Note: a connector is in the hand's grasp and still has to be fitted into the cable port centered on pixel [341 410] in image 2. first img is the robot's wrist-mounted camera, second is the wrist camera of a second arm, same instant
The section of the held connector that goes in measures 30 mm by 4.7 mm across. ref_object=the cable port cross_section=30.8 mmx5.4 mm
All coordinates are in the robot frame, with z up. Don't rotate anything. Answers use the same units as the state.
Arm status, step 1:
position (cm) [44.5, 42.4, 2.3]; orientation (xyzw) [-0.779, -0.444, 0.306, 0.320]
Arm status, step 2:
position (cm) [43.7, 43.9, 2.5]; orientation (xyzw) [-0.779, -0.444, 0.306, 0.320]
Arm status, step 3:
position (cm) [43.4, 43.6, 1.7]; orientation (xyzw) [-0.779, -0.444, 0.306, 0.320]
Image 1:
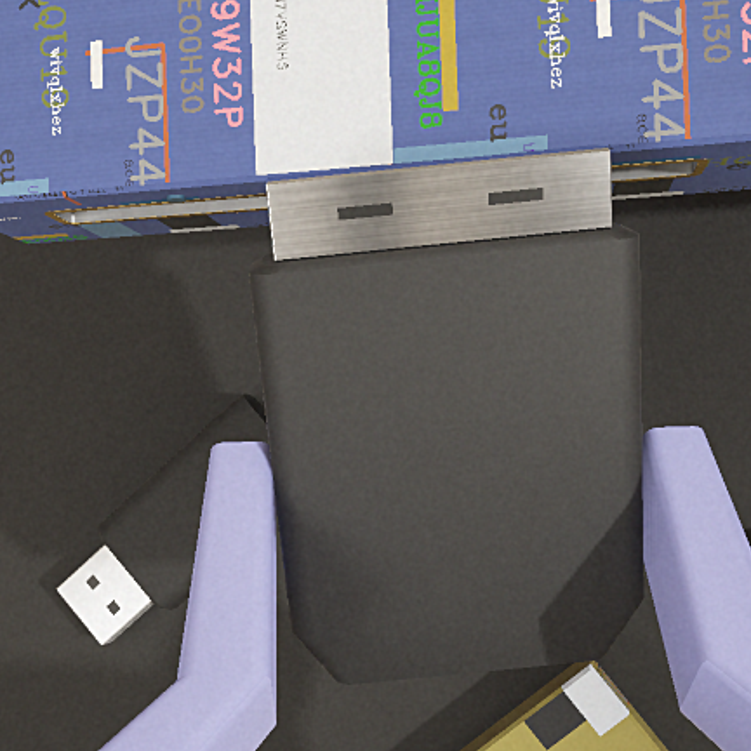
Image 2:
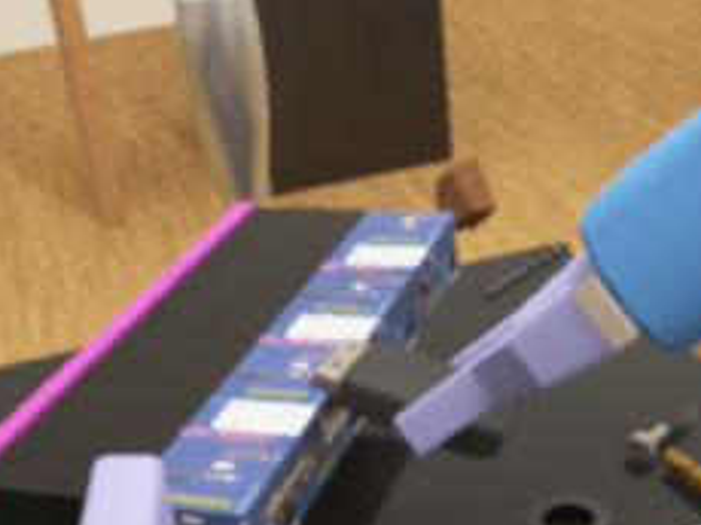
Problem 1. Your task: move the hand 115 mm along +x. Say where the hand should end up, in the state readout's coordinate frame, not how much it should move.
[54.9, 43.6, 1.7]
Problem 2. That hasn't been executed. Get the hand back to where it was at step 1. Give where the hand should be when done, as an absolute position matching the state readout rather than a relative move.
[44.5, 42.4, 2.3]
